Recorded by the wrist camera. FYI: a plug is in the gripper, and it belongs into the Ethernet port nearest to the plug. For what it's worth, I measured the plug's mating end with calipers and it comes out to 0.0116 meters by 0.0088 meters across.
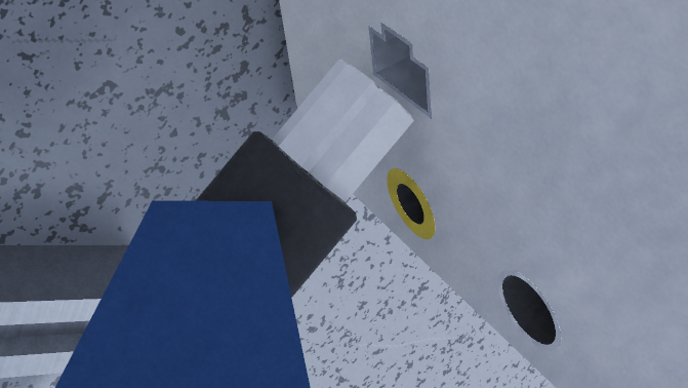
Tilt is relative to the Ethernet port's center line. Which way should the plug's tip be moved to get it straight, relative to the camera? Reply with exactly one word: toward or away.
away

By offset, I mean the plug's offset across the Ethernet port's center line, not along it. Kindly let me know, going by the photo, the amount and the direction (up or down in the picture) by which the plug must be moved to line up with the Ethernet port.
Up, 0.7 mm

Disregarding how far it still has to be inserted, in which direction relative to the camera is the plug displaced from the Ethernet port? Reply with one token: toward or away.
toward

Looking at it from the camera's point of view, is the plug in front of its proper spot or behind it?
front

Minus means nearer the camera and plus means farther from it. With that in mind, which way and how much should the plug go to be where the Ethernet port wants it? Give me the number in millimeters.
+1.0 mm

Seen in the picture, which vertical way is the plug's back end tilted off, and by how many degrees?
Down, 24°
